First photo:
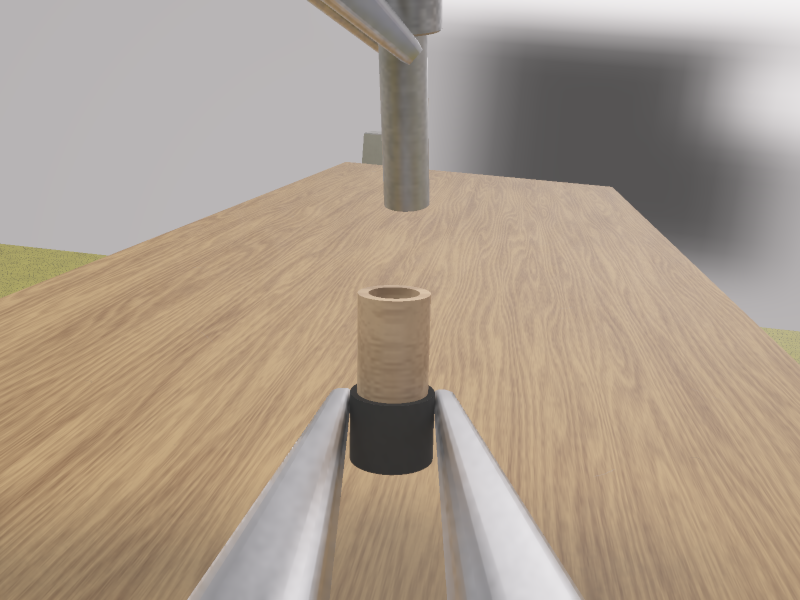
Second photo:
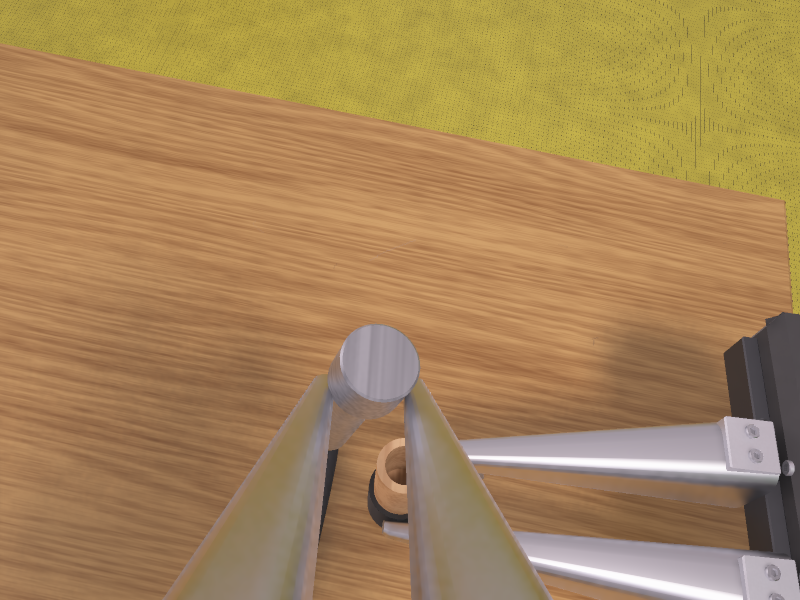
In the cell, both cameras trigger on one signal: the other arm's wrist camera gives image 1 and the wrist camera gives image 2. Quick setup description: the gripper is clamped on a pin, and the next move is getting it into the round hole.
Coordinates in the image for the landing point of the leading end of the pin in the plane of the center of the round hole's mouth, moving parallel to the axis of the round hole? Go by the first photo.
[405, 273]
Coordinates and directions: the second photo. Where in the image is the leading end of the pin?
[329, 430]
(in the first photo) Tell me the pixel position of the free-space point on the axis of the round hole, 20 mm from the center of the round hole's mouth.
[396, 201]
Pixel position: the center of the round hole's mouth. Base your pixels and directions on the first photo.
[394, 292]
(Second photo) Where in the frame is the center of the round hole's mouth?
[405, 465]
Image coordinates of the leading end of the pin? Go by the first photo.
[406, 203]
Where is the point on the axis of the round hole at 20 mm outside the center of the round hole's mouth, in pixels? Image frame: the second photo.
[410, 441]
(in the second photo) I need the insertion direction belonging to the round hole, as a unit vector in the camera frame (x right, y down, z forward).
[-0.06, 0.47, 0.88]
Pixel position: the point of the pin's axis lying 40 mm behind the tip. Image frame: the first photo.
[402, 29]
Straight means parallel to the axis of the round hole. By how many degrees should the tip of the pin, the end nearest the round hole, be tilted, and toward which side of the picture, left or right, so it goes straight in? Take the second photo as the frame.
12.7° to the right
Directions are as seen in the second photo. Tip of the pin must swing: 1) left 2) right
2
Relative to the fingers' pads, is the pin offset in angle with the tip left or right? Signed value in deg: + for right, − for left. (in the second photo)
-13.5
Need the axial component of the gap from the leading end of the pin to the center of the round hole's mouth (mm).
16.9 mm
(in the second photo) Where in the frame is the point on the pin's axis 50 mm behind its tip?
[377, 366]
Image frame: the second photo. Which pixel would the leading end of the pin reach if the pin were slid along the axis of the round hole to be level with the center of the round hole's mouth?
[329, 450]
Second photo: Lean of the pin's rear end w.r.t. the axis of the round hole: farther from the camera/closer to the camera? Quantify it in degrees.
closer, 2.6°
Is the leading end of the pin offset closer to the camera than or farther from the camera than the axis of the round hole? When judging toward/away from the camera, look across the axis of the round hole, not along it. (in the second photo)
farther
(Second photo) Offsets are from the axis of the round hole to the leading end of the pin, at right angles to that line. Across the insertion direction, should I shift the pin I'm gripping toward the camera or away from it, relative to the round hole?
I should shift it toward the camera.
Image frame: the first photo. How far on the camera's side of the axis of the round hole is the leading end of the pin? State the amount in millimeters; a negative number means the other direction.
-21.4
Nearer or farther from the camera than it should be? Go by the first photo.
farther
